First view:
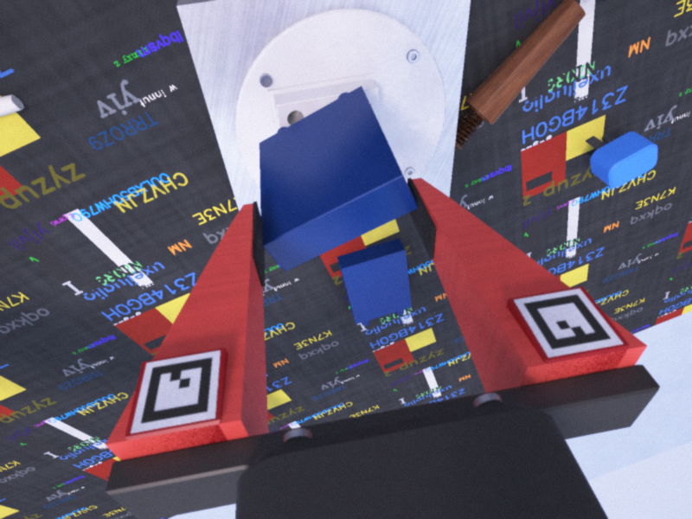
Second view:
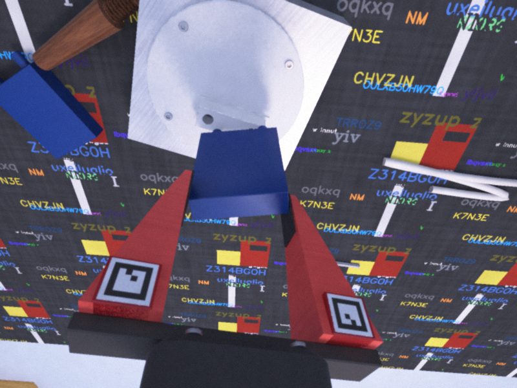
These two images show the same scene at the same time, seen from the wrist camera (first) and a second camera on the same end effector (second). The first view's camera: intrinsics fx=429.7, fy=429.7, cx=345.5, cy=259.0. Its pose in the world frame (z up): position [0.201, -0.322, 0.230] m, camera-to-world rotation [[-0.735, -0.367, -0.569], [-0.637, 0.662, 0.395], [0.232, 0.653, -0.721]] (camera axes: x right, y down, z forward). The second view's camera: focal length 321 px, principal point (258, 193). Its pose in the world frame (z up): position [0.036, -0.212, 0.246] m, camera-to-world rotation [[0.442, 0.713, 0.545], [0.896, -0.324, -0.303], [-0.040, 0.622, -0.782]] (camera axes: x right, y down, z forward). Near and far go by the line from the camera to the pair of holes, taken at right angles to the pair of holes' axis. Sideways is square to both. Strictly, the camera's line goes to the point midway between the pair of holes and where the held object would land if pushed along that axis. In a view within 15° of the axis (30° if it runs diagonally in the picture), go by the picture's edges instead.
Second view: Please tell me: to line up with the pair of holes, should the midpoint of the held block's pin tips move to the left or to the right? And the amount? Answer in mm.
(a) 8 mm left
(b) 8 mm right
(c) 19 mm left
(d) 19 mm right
a
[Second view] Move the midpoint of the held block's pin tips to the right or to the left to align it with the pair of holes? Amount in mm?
Left, 8 mm
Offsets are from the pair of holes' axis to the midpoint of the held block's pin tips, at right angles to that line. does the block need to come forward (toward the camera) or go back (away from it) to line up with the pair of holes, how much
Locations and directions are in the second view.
forward, 1 mm
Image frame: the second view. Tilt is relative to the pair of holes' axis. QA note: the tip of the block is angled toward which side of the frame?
Left
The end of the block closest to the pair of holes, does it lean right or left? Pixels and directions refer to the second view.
It leans left.
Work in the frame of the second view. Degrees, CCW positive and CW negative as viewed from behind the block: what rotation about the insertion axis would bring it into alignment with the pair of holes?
-22°
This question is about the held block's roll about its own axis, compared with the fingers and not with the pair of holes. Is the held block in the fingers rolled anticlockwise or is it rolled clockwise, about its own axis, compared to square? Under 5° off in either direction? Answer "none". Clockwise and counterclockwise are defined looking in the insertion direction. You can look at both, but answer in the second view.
Anticlockwise
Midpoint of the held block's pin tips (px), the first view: (314, 116)
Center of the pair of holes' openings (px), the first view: (329, 113)
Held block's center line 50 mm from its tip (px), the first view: (328, 175)
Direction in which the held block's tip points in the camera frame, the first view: [-0.16, -0.68, 0.72]
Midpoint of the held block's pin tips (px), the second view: (239, 131)
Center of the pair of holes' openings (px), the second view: (229, 126)
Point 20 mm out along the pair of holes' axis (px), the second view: (226, 140)
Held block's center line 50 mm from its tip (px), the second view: (239, 172)
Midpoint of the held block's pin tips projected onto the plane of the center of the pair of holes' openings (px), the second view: (240, 130)
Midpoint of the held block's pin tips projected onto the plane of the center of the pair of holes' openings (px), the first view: (313, 115)
